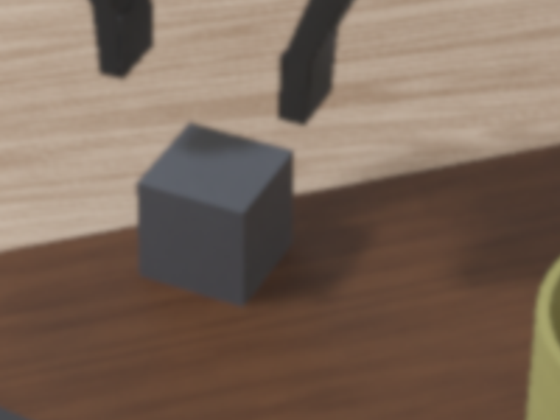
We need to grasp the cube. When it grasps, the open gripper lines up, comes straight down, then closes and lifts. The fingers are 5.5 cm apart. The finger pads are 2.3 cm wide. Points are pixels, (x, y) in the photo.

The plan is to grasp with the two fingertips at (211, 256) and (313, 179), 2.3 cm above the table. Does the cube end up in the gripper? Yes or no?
Yes
